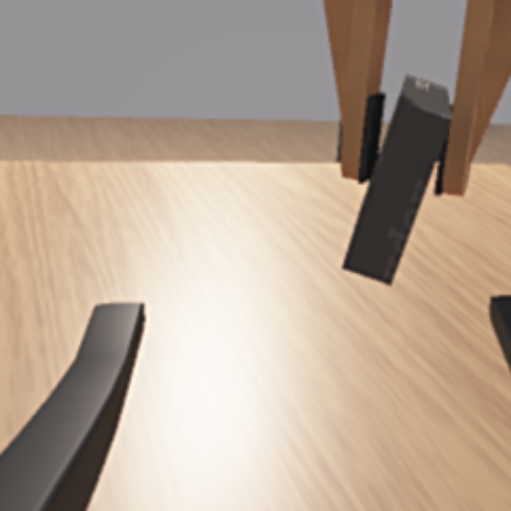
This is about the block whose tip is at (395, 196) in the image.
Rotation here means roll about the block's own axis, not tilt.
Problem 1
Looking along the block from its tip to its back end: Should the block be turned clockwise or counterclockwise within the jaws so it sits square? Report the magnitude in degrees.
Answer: Counterclockwise, 12°
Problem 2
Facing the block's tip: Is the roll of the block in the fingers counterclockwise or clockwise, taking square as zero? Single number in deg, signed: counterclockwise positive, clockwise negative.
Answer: -12
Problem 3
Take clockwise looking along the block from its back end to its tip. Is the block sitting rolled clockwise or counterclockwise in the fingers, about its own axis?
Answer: Counterclockwise
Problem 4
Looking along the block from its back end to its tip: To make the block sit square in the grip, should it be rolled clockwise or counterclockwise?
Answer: Clockwise
